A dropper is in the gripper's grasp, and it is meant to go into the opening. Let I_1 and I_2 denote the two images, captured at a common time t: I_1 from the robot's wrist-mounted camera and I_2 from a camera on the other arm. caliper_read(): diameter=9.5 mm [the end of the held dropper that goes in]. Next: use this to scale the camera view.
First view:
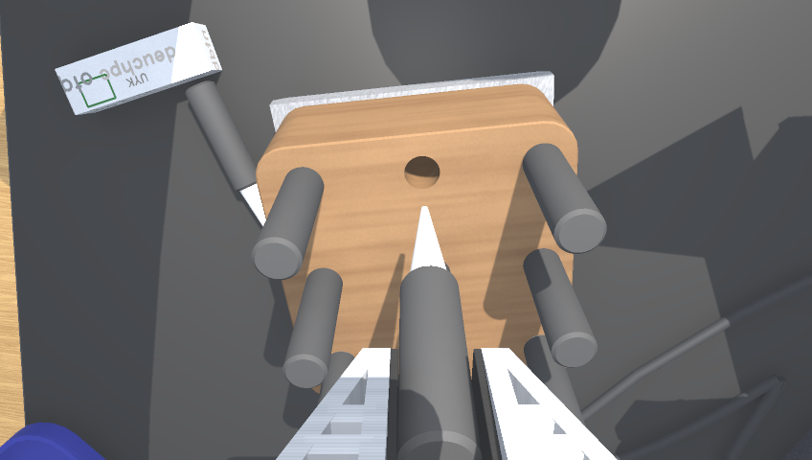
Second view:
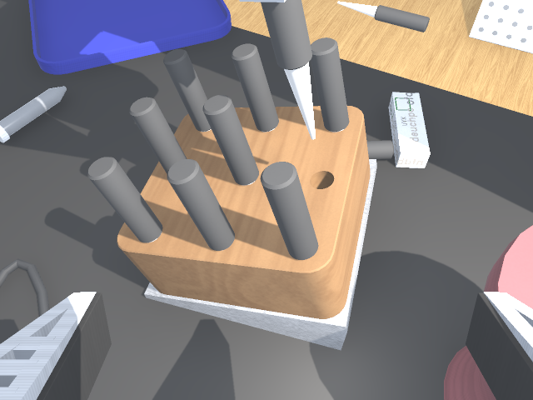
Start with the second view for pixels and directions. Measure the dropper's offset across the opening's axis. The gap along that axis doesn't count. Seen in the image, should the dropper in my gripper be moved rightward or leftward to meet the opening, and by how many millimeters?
Leftward, 0.7 mm
